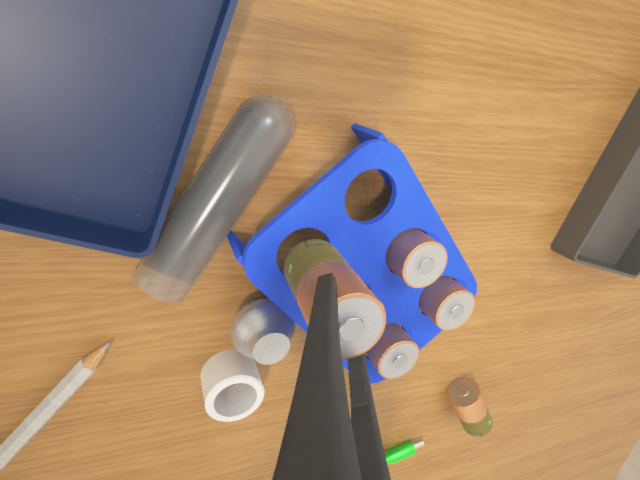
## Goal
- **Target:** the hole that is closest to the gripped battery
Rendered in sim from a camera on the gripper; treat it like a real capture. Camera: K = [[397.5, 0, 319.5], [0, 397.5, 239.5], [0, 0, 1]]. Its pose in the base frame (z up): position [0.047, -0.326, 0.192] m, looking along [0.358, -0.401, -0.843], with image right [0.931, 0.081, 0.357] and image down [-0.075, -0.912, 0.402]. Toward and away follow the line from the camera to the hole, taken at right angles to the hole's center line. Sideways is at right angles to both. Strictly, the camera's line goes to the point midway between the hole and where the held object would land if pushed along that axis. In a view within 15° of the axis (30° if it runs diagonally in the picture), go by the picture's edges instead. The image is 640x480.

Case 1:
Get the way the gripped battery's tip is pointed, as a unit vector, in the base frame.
[0.08, -0.05, -1.00]
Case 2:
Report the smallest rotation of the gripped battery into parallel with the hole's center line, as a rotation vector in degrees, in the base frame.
[3, 5, 0]
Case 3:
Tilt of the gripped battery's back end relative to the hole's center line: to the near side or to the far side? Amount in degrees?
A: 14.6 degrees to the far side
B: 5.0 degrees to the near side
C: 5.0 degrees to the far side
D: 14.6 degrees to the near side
B
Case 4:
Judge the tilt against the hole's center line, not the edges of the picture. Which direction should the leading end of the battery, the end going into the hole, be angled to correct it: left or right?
left
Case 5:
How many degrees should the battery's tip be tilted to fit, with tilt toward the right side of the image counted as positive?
-2.2°
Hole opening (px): (304, 254)
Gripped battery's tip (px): (312, 265)
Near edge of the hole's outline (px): (289, 234)
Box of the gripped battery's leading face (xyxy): [283, 238, 339, 291]
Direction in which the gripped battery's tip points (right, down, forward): [-0.28, -0.36, 0.89]
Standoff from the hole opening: 1.08 cm
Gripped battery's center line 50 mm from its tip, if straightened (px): (361, 332)
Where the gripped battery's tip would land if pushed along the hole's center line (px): (304, 255)
